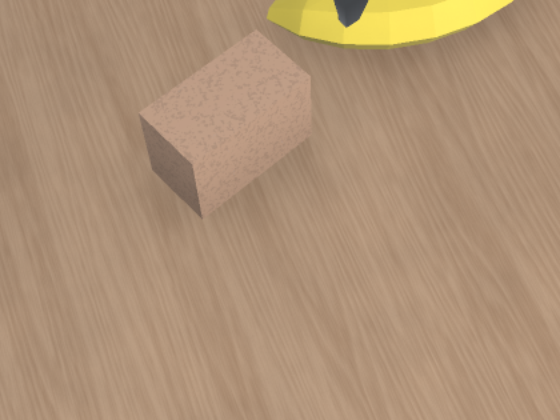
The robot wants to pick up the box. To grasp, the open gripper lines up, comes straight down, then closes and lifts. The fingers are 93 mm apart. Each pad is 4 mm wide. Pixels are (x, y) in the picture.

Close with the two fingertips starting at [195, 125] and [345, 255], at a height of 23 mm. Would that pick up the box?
No
